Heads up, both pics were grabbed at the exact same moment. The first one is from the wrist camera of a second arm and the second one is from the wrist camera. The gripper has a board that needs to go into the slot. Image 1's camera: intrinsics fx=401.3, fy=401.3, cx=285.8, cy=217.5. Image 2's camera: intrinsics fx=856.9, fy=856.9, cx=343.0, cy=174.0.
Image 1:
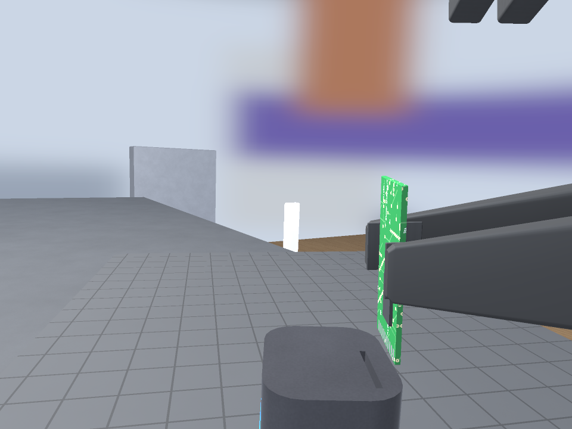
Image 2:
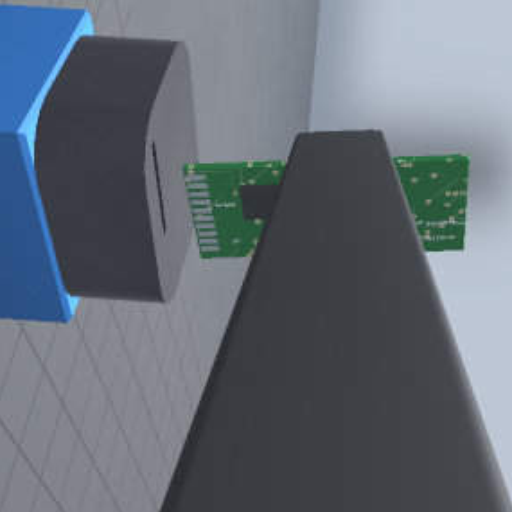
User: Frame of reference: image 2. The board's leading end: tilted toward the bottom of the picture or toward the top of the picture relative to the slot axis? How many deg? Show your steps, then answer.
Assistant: Leading end at (192, 213)
50 mm back along its center line: (456, 204)
If it were straight, that would be at (455, 231)
The difference has a component of 26.5 px toward the top of the picture
At about 5.3 px/mm, that's 26.5 / 5.3 = 5.0 mm
Its back end leans asin(5.0 / 50) = 6° that way, so its leading end points toward the bottom of the picture
Answer: 6 degrees down
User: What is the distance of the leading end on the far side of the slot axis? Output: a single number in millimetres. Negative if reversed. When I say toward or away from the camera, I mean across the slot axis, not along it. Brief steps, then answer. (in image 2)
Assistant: Image 2: leading end at (192, 213), slot at (159, 189)
Image 1: leading end at (387, 344), slot at (370, 367)
Let g be the gap along the axis, d the offset away from image 2's camera, and s the offset downward in image 2
s ≈ 4.1 mm
In image 2 it looks 6.5 mm out along the axis: 0.97 g + 0.23 d = 6.5
In image 1 it looks 4.9 mm across the axis (right is positive): -0.88 d + 0.47 s = 4.9
Solving: g = 7.5 mm, d = -3.4 mm
Answer: -3.4
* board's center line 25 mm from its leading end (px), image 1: (390, 269)
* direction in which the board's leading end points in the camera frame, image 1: [0.02, 0.98, 0.21]
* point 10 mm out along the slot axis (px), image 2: (210, 192)
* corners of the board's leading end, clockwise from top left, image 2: (183, 164), (201, 252), (200, 258), (182, 169)
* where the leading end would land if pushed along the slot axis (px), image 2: (153, 210)
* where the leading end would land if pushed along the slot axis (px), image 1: (386, 367)
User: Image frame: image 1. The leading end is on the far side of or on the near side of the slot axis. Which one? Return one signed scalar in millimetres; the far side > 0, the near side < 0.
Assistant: 2.2
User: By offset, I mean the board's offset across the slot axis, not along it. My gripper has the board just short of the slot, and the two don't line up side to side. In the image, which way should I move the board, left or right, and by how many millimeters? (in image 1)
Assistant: Left, 4.8 mm
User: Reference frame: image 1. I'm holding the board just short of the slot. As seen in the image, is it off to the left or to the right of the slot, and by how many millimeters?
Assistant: To the right, 4.8 mm
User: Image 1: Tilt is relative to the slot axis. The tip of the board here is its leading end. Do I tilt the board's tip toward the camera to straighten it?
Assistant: Yes.
